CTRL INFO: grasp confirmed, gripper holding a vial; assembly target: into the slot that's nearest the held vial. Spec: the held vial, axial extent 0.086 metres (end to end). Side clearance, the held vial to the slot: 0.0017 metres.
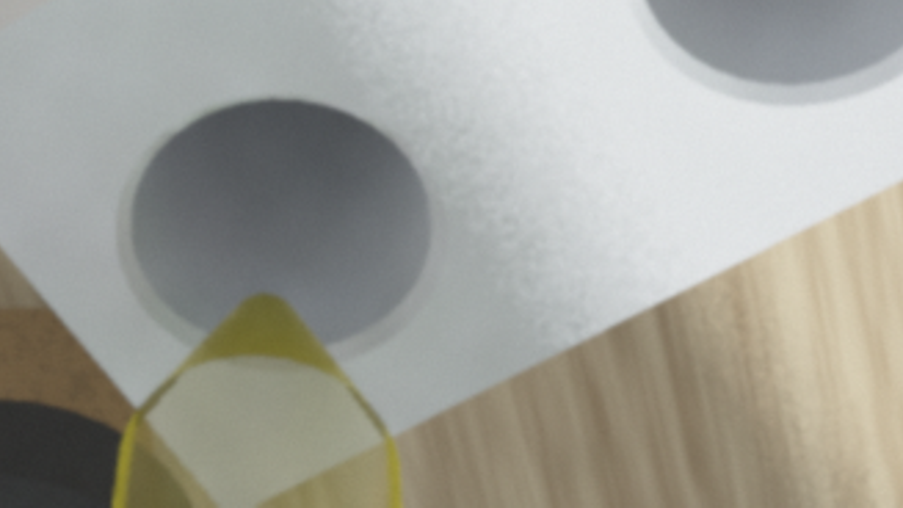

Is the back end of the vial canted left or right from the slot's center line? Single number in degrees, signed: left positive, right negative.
2
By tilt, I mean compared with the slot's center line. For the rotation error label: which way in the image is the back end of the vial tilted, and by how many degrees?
Left, 2°
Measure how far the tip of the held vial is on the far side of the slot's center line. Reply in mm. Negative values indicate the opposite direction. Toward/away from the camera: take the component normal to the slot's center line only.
6
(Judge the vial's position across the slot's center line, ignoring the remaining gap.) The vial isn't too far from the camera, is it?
Yes, it is.
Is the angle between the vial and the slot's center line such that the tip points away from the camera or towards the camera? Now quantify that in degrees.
Away, 2°
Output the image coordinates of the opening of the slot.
(280, 236)
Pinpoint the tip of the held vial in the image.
(265, 319)
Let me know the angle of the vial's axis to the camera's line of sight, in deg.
36°
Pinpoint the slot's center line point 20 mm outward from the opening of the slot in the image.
(286, 431)
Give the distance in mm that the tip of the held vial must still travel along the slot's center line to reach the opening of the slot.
2 mm
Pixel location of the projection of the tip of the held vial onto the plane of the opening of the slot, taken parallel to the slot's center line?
(265, 303)
